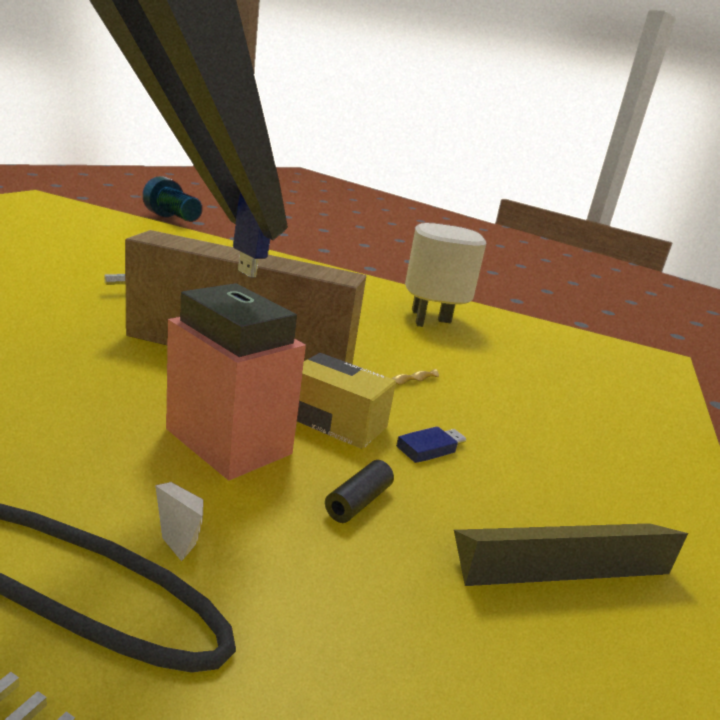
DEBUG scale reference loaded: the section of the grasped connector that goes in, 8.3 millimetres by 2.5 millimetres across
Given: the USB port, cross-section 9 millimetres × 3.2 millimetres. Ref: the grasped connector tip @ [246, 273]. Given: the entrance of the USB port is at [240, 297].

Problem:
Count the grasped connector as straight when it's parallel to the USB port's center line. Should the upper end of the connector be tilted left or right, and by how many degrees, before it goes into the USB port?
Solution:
Left, 4 degrees
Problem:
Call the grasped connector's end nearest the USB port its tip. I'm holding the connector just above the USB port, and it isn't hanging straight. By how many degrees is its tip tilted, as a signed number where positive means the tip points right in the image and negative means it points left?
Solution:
-4°
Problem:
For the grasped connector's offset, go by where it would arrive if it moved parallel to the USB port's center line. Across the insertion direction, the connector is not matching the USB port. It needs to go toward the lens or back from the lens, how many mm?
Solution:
Back from the lens, 1.8 mm.
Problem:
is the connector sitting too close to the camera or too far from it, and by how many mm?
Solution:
too close to the camera, 1.8 mm
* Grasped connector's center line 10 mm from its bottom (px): [251, 244]
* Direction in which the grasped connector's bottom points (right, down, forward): [-0.21, 0.90, 0.38]
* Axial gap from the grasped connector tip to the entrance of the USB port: 8.9 mm
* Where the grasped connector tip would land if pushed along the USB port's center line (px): [244, 299]
